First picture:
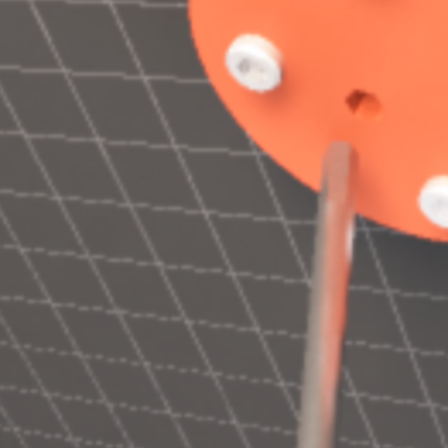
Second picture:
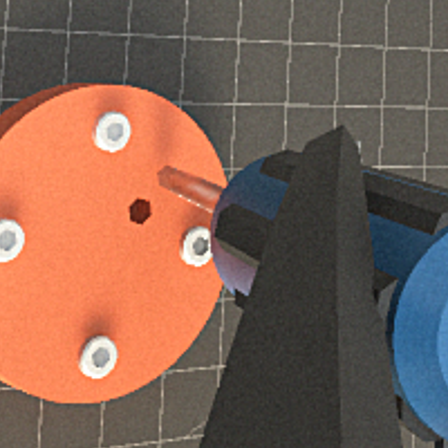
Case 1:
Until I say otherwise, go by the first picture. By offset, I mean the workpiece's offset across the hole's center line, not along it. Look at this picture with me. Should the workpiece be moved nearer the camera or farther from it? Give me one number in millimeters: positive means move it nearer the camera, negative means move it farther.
+7.2 mm
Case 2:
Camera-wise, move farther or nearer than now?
Nearer
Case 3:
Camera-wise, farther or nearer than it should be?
Farther
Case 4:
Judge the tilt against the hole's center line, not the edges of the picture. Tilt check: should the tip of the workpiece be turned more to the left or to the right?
right
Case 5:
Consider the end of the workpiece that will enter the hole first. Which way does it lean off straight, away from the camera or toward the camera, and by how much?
Away from the camera, 12°
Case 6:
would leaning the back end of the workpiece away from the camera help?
yes
